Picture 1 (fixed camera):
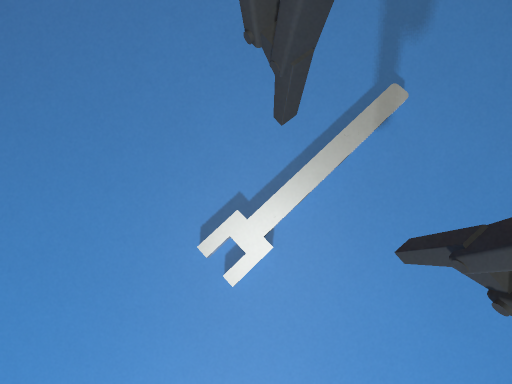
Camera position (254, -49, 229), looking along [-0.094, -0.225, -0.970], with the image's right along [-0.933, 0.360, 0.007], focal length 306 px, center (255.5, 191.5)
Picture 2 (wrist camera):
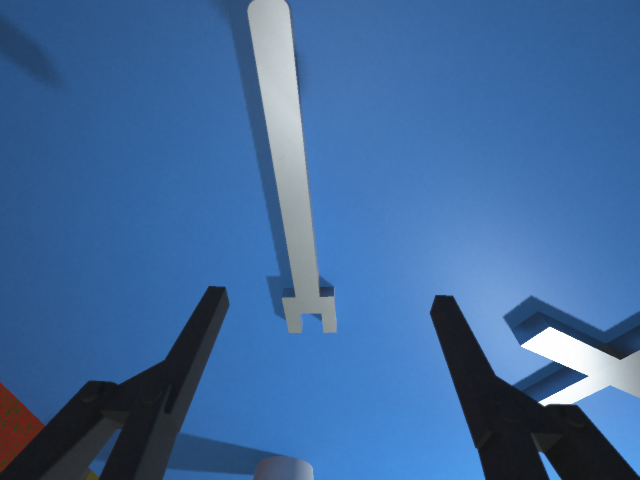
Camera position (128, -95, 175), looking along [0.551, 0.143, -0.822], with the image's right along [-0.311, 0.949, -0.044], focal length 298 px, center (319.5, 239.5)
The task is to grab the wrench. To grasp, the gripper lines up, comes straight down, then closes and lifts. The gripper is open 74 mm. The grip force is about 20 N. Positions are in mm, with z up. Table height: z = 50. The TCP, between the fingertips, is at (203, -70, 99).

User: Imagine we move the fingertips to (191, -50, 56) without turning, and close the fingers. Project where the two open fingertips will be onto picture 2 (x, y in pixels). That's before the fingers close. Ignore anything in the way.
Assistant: (302, 224) and (460, 229)

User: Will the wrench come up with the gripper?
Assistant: No.

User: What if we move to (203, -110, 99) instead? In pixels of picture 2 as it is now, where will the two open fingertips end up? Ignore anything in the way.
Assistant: (114, 267) and (327, 275)

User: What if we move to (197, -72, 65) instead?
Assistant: (249, 231) and (417, 237)
